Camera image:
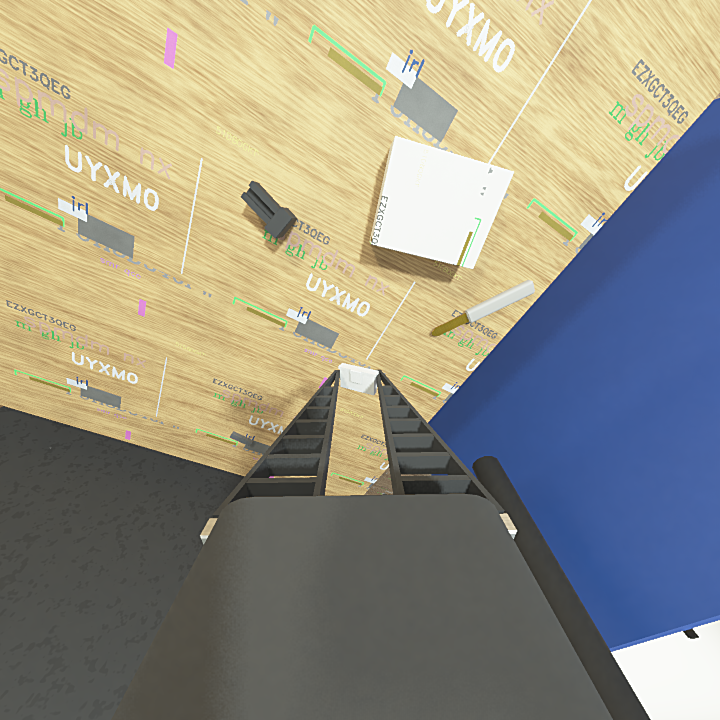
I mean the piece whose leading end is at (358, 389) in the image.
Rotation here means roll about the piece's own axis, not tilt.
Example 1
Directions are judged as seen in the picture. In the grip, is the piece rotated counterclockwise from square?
No
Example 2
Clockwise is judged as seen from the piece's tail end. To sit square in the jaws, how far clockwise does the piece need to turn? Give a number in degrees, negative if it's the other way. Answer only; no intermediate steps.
-26.4
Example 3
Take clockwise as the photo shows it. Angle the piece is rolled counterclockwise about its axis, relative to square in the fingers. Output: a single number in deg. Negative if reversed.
-26.4
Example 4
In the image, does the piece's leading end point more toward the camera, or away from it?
Away
